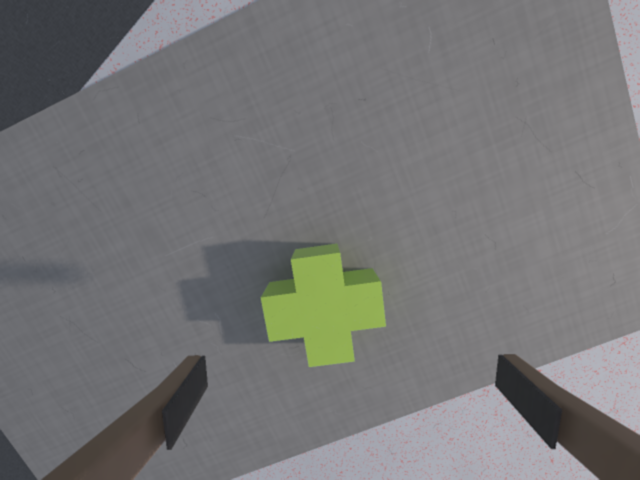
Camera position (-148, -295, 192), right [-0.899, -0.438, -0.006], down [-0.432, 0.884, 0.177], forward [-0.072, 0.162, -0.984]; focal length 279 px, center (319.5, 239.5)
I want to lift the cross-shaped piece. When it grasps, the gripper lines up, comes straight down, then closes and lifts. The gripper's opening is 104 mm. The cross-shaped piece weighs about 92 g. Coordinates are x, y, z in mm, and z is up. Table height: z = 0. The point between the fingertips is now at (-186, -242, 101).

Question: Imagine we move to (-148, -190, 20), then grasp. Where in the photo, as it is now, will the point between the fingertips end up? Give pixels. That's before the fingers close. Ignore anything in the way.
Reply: (252, 332)

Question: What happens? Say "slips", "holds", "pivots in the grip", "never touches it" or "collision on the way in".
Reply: collision on the way in
